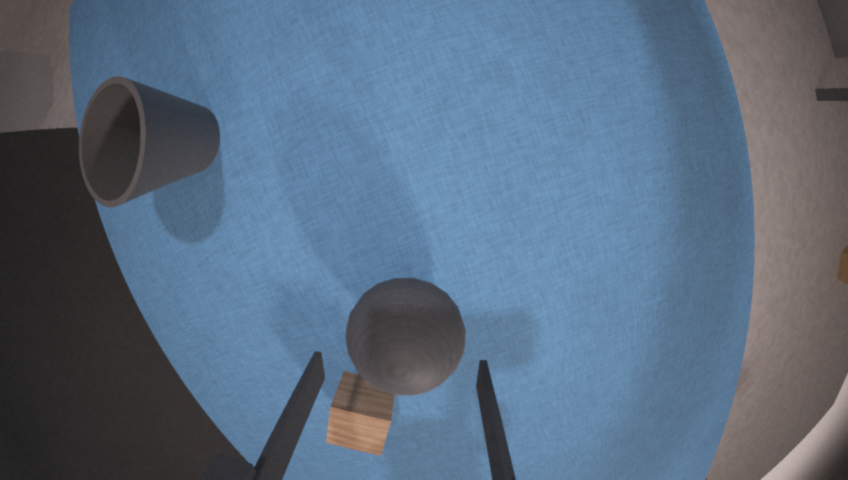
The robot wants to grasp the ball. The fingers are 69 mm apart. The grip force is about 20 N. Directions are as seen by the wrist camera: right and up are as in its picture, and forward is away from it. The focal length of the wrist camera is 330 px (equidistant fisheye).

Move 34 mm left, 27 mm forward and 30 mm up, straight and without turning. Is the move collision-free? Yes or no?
No
